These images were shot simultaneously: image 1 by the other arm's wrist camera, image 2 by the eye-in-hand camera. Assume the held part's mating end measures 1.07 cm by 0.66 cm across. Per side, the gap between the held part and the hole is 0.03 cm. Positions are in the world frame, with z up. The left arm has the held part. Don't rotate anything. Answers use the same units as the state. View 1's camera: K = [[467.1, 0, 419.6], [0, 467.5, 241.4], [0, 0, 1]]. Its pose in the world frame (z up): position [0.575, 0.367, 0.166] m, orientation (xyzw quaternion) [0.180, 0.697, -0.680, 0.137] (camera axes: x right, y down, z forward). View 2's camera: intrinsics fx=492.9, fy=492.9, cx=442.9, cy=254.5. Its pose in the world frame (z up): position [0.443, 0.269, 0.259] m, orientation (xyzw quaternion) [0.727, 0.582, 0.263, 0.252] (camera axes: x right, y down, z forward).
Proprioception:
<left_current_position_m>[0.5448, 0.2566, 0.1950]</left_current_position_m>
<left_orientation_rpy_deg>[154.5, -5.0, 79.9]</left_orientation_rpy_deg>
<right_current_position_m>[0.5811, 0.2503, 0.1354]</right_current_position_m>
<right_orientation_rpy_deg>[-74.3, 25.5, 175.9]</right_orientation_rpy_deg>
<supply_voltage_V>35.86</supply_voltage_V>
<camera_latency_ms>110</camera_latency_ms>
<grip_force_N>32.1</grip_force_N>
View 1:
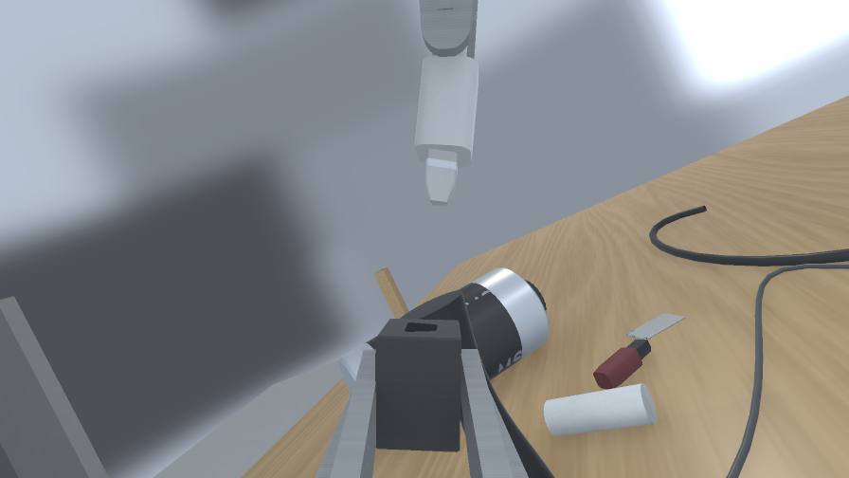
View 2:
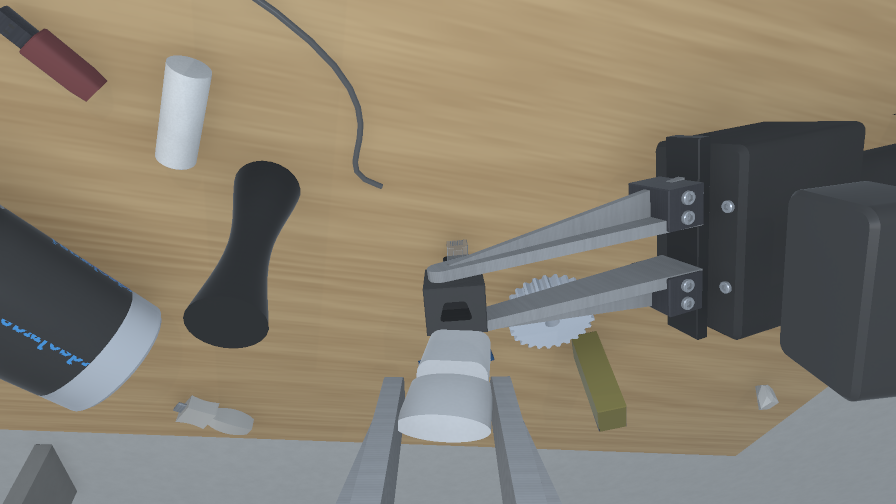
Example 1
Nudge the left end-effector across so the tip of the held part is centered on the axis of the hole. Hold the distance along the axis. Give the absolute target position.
[0.5480, 0.2542, 0.1966]
